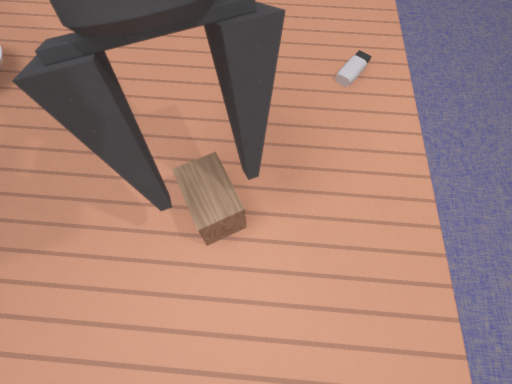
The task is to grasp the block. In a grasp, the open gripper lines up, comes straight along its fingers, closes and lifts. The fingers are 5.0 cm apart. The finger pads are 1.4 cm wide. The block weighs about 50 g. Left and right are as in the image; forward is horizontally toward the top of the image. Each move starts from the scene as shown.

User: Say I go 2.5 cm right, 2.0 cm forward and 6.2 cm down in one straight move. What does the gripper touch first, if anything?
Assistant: The block

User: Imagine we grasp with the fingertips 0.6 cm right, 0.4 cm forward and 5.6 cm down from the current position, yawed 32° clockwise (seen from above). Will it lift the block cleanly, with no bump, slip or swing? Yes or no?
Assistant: No

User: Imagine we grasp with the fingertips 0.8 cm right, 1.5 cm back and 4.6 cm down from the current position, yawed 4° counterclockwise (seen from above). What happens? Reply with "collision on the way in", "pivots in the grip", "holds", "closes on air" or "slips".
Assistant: holds

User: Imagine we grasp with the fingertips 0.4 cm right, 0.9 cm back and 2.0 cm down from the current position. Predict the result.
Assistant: The fingers miss it, and close on air.

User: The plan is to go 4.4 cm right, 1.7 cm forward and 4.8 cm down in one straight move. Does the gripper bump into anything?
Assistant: Yes

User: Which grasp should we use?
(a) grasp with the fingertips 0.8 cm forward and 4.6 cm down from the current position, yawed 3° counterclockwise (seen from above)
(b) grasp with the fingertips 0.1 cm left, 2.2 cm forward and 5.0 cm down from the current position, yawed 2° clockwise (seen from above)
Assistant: (a)

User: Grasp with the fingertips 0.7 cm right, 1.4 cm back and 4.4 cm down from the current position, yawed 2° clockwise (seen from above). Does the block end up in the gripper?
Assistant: Yes.

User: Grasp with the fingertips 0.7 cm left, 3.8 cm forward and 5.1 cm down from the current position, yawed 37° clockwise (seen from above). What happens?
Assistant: It slips out as the fingers close.

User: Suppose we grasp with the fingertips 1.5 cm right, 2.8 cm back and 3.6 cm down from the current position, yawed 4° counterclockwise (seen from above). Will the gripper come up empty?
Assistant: Yes.

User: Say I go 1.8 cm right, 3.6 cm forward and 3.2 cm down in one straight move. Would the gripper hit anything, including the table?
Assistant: Yes.

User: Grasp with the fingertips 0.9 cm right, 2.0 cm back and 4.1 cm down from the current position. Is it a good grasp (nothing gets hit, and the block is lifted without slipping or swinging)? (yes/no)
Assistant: yes
